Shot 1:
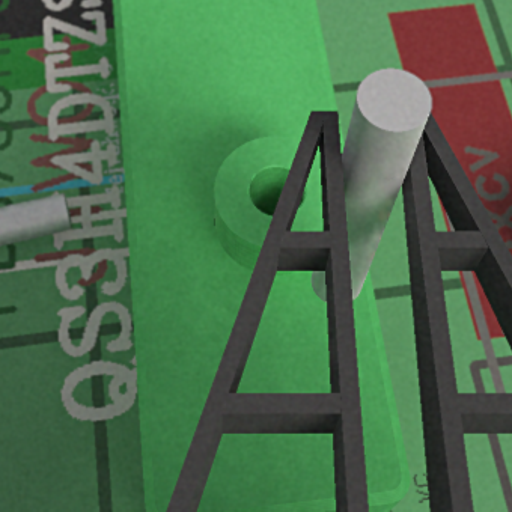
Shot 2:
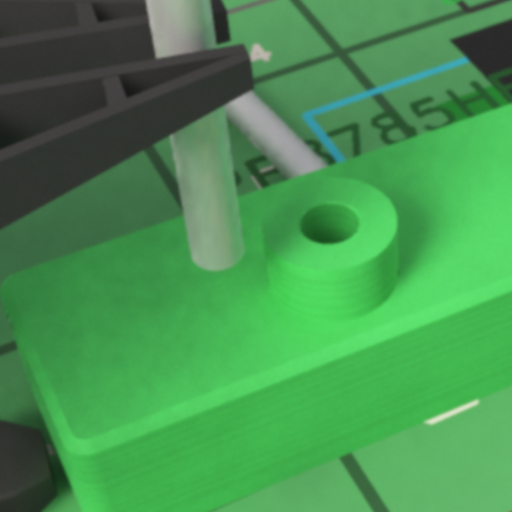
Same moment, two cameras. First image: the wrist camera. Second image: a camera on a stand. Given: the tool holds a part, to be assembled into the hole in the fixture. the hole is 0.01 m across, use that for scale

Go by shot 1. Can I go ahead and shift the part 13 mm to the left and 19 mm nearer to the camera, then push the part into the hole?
No. That move goes the wrong way. Move the part 13 mm to the left and 19 mm further from the camera. Then push it straight in.
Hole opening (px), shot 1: [277, 190]
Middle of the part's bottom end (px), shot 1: [336, 281]
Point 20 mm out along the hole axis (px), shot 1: [282, 134]
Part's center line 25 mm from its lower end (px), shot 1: [357, 214]
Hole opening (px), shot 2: [329, 222]
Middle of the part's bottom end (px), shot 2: [217, 251]
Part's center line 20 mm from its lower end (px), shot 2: [202, 154]
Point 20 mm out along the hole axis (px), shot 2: [322, 129]
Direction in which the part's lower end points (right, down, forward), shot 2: [0.00, 0.68, 0.73]
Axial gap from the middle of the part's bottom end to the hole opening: 9 mm
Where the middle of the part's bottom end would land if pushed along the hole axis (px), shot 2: [223, 289]
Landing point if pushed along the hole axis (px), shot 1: [331, 299]

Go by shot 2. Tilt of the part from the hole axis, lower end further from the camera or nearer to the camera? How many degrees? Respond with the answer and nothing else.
1° further
